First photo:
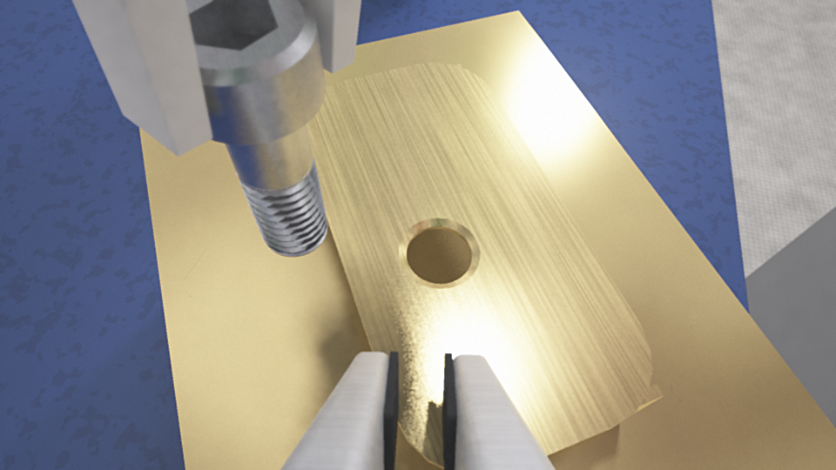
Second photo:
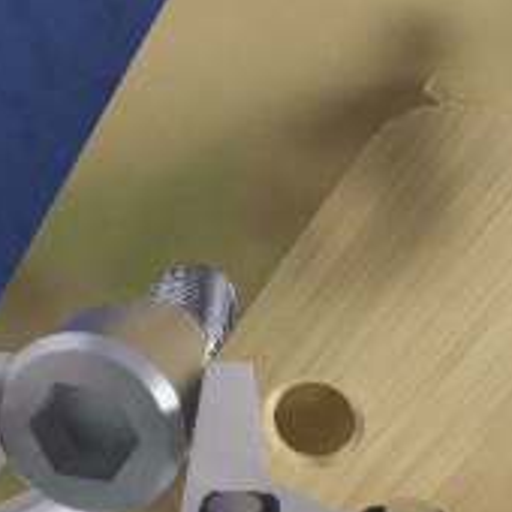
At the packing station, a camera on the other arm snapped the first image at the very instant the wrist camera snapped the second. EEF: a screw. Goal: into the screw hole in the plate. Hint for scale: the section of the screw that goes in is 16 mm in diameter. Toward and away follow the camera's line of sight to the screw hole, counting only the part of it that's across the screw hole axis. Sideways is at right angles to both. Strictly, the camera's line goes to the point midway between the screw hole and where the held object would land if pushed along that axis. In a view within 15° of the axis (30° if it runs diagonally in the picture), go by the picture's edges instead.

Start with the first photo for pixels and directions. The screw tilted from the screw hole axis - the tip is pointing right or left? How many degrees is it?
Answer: 0°
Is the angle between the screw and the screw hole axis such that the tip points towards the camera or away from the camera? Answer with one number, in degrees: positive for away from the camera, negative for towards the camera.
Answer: -1
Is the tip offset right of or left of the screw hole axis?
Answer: left
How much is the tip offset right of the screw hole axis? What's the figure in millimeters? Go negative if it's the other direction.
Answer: -35.6
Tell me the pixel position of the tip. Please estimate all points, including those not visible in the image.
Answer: (296, 230)
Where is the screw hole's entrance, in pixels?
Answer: (439, 252)
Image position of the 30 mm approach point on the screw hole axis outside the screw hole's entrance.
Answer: (449, 182)
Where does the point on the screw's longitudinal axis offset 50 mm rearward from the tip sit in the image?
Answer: (244, 62)
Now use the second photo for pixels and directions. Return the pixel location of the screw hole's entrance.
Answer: (313, 423)
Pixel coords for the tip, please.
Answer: (197, 302)
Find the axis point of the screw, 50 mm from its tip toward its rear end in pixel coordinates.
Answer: (104, 408)
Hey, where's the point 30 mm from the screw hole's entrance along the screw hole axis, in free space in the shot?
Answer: (293, 497)
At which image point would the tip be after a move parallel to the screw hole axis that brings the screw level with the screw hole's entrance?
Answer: (211, 286)
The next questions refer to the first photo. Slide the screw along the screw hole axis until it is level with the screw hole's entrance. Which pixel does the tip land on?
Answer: (302, 252)
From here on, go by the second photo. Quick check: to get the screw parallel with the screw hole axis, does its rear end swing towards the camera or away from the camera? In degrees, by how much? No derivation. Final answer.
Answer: away, 1°
